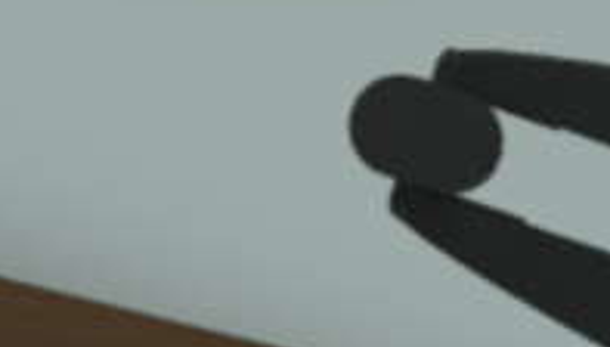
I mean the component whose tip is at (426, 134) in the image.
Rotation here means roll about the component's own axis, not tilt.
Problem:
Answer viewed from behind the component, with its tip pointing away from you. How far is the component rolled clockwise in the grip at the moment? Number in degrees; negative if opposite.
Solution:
3

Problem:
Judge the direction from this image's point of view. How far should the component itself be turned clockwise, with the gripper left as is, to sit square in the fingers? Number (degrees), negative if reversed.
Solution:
3

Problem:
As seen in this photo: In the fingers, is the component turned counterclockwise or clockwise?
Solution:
Counterclockwise
